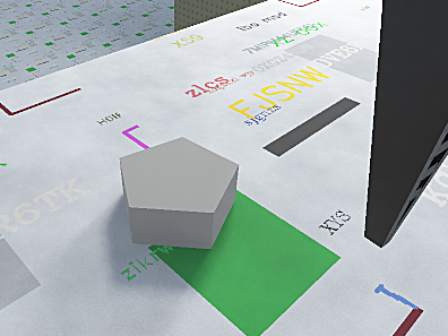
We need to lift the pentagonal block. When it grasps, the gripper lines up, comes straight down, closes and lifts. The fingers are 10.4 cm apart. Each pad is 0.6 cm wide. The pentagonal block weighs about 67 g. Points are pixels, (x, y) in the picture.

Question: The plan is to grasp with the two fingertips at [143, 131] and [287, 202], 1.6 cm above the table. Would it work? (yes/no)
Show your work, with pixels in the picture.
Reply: Way in: clear.
The fingers overlap it by 1.0 cm from their tips.
Width at the pads: 4.2 cm
Once gripped, the pads press on it about 20° from head-on.
Weight: about 67 g
Center of mass: [176, 191], 2.8 cm horizontally from the middle of where it's gripped
The pads can hold that.
Answer: yes
